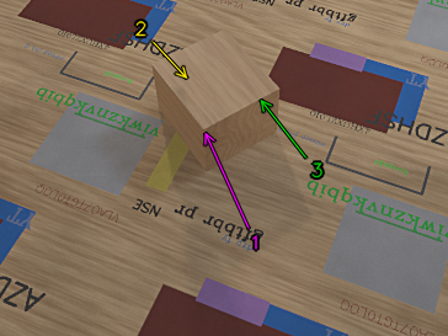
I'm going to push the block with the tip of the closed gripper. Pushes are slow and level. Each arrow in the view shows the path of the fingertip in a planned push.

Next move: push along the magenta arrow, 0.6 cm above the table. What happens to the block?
It slides, and turns clockwise by about 25° (seen from above).

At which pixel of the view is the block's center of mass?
[216, 99]

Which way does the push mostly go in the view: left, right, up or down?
up
